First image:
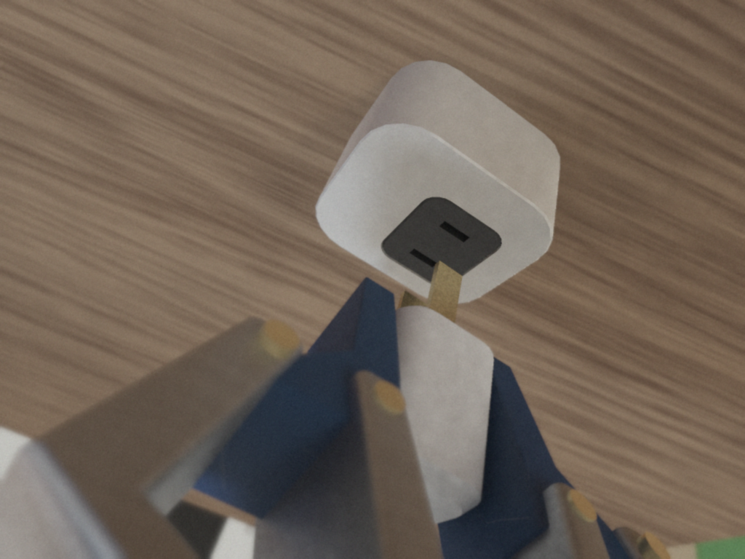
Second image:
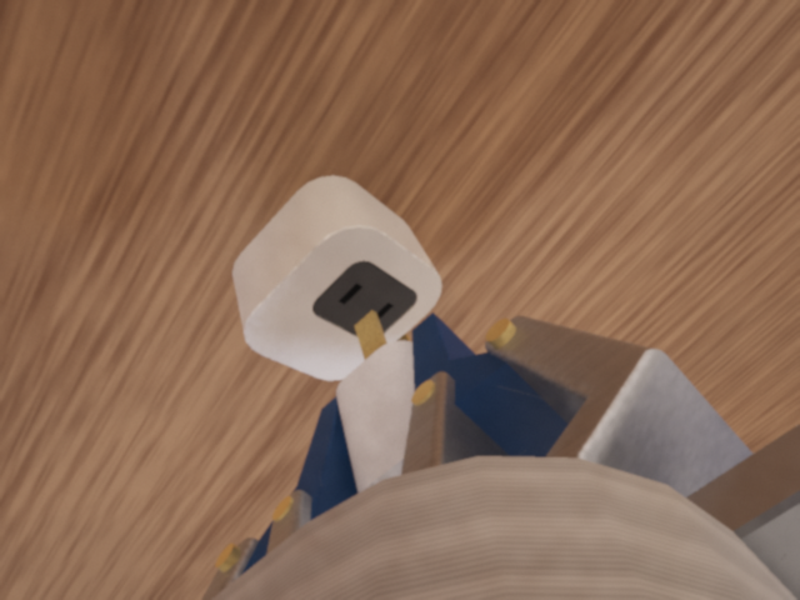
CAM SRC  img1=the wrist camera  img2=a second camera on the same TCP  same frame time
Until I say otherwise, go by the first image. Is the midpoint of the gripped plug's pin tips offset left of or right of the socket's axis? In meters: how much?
right, 0.001 m
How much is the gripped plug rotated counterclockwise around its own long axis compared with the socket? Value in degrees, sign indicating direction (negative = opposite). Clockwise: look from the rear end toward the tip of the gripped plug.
-2
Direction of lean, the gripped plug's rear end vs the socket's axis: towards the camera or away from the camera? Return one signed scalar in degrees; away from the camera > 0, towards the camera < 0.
-6
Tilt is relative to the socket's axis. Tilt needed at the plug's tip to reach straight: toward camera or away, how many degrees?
Toward, 6°
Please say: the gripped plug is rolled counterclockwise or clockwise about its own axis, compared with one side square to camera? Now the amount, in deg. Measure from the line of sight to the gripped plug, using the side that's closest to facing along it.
clockwise, 29°
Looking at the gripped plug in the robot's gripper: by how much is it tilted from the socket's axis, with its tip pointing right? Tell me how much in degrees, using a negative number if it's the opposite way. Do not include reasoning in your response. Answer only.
-2
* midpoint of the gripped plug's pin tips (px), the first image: (431, 283)
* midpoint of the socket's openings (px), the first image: (438, 245)
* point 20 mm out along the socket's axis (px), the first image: (419, 312)
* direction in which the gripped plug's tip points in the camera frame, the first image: [0.23, -0.69, 0.68]
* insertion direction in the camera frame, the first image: [0.28, -0.75, 0.60]
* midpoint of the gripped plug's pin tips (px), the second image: (381, 330)
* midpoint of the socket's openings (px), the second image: (366, 303)
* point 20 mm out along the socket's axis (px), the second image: (390, 356)
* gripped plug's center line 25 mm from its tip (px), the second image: (407, 402)
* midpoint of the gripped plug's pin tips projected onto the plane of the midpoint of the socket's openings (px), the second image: (368, 301)
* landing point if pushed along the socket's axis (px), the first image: (441, 247)
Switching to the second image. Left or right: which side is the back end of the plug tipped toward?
Left
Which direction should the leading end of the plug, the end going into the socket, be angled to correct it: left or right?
left
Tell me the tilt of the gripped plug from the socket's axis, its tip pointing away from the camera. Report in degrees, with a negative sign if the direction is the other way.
6
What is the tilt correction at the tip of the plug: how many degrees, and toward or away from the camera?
6° toward the camera
